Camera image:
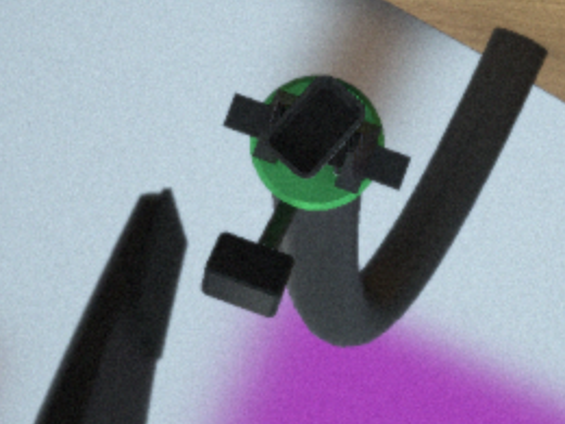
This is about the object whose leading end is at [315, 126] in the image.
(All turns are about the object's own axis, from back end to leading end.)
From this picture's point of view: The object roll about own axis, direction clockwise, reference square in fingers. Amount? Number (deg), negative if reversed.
+21.6
